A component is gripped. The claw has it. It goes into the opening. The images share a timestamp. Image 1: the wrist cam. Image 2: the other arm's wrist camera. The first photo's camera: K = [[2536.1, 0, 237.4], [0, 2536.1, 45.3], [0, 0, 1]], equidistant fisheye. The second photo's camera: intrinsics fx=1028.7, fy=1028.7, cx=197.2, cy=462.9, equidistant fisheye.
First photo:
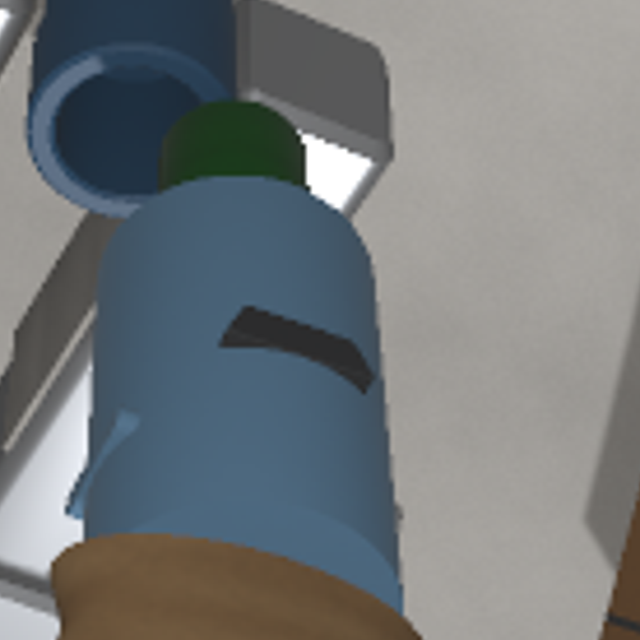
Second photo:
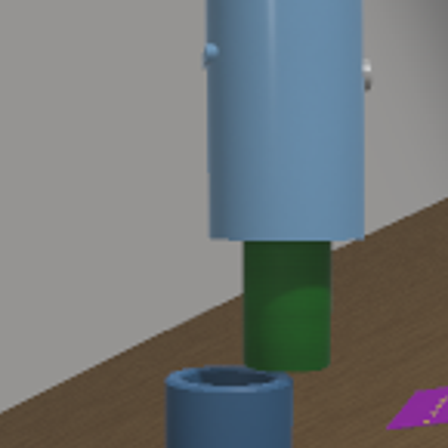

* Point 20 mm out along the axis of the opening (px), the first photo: [126, 319]
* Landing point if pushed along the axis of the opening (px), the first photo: [233, 150]
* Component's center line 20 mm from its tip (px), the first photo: [236, 339]
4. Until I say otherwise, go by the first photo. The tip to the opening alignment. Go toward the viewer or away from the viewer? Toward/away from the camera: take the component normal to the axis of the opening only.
Toward
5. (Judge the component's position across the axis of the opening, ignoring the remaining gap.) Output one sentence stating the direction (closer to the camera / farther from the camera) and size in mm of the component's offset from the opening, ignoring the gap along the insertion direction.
The component is 1.1 mm farther from the camera.
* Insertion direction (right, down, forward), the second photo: [0.00, 0.96, 0.26]
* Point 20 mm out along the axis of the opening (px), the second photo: [229, 200]
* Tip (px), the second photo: [286, 365]
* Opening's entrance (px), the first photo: [132, 136]
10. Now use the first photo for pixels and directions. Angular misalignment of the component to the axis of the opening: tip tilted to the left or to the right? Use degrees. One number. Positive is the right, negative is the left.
0
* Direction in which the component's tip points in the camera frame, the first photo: [-0.01, -0.53, 0.85]
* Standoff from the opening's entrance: 0.9 mm
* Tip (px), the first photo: [233, 157]
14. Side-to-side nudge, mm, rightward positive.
-6.9 mm
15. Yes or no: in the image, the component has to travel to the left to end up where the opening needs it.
Yes
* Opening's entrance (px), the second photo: [229, 376]
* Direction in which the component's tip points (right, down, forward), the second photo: [0.01, 0.97, 0.26]
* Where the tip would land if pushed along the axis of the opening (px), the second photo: [286, 373]
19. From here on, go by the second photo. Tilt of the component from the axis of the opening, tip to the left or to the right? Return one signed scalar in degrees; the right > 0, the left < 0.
1
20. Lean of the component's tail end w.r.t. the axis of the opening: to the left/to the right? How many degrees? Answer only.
1° left
